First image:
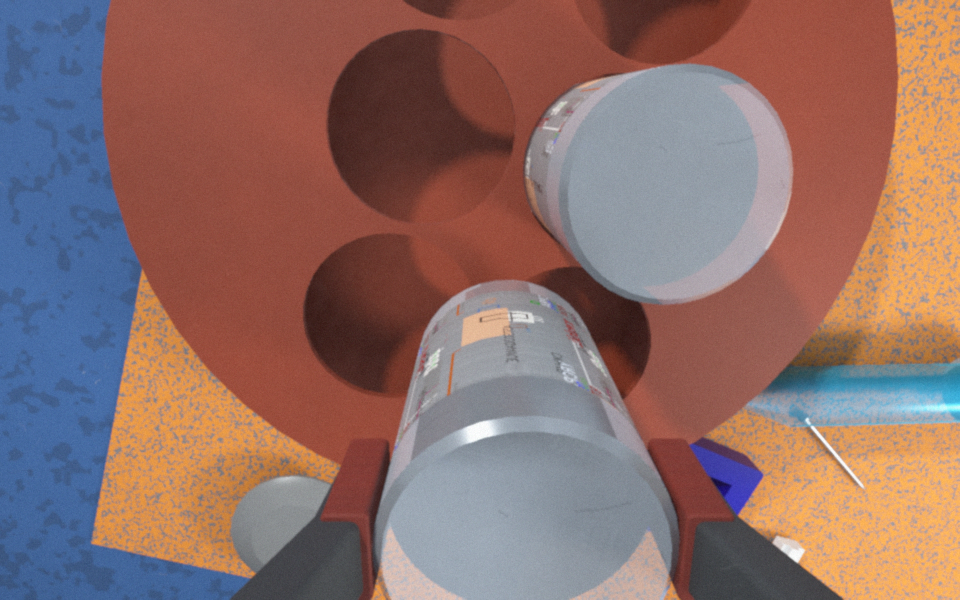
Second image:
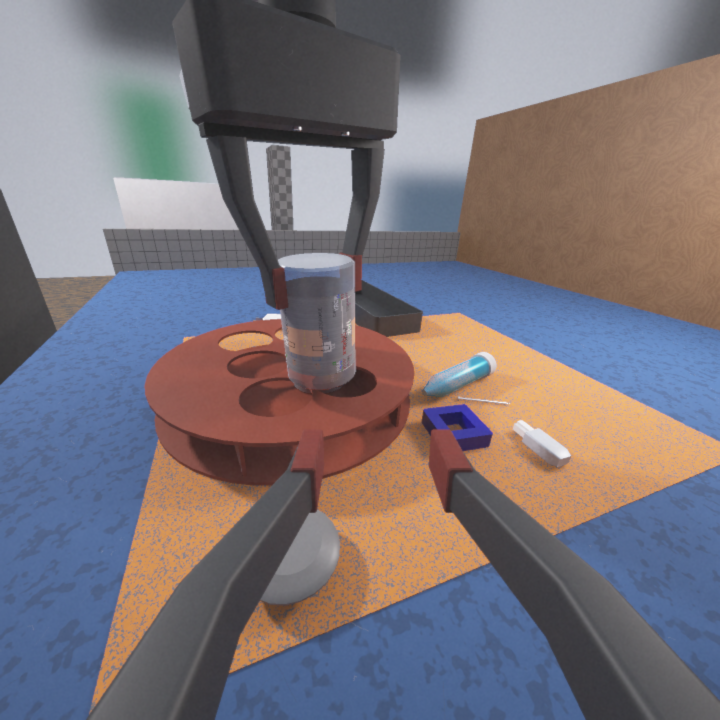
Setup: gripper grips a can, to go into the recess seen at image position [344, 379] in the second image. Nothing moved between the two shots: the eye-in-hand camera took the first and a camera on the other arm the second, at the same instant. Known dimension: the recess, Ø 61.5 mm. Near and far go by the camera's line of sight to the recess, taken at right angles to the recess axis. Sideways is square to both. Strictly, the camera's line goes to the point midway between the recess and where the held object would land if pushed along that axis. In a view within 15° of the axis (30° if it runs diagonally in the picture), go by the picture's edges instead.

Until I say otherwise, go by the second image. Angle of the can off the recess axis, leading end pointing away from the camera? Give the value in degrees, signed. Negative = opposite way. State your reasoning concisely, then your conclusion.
If it were straight, the can would be seen about 61° from end-on
It's seen about 59° from end-on
Its rear end leans 61 - 59 = 2° toward the camera, so its leading end points away from the camera
Answer: +2

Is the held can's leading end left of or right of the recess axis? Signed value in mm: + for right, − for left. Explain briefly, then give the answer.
Leading end at (322,372), recess at (344,379)
Gap along the axis ≈ 14.8 mm
Pushed straight in, it lands at (322,386)
Its miss has a component of 22.3 px left
Scale that way ≈ 1.08 px/mm
Offset = 22.3 / 1.08 = 20.6 mm
Answer: -20.6

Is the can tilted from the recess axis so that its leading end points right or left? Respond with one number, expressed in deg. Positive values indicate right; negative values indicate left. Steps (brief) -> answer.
Leading end at (322,372)
50 mm back along its center line: (318,319)
If it were straight, that would be at (321,319)
The difference has a component of 3.1 px left
At about 1.23 px/mm, that's 3.1 / 1.23 = 2.5 mm
Its rear end leans asin(2.5 / 50) = 3° that way, so its leading end points right
Answer: +3

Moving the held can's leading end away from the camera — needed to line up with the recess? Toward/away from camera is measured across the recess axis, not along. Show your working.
The second image: leading end at (322,372), recess at (344,379)
The first image: leading end at (505,362), recess at (568,348)
Let g be the gap along the axis, d the offset away from the second image's camera, and s the offset to the right in the second image
s ≈ -20.7 mm
In the second image it looks 5.7 mm out along the axis: 0.87 g + 0.5 d + 0.02 s = 5.7
In the first image it looks -20.9 mm across the axis (right is positive): 0.9 d + 0.43 s = -20.9
Solving: g = 14.7 mm, d = -13.3 mm
Answer: yes
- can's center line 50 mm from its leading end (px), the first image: (513,435)
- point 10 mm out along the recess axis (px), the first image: (574,358)
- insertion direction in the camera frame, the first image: [-0.06, -0.29, 0.95]
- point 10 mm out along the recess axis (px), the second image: (345,370)
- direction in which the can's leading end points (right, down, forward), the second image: [0.01, 0.88, 0.47]
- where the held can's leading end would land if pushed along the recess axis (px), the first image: (501,346)

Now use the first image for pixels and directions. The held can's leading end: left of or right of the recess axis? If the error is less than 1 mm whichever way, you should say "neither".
left

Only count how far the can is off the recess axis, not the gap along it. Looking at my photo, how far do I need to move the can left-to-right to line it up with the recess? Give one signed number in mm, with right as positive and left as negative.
+22.3 mm
